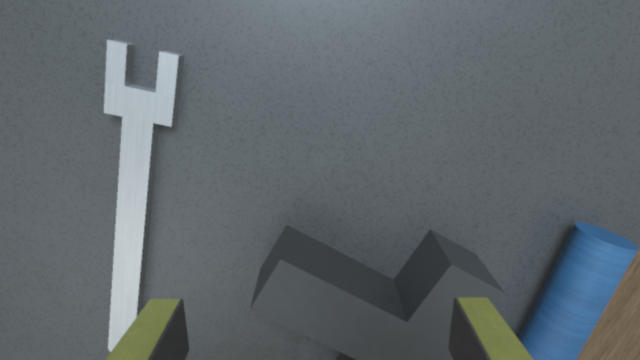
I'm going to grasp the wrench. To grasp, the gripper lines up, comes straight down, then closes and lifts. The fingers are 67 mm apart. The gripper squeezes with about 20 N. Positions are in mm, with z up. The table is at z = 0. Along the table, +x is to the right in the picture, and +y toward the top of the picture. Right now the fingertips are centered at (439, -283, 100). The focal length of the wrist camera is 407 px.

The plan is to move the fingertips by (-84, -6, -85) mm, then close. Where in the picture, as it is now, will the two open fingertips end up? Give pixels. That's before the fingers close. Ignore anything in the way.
(60, 213) and (207, 212)

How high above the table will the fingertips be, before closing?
15 mm

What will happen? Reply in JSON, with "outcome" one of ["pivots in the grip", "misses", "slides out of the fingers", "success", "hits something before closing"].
{"outcome": "misses"}
